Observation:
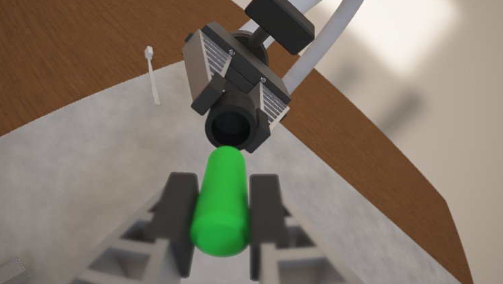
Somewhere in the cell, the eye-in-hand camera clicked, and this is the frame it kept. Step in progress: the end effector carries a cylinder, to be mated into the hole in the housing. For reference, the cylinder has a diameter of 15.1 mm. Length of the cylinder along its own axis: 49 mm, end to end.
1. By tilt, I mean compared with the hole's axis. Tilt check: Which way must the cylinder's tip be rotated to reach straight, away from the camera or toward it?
The tip must be rotated 10° toward the camera.

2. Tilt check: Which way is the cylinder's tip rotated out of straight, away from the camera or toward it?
The tip is rotated 10° away from the camera.

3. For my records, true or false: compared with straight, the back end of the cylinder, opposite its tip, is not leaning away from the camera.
True

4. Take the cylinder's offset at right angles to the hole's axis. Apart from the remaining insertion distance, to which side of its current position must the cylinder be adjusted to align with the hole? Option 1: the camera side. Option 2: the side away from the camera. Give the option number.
1
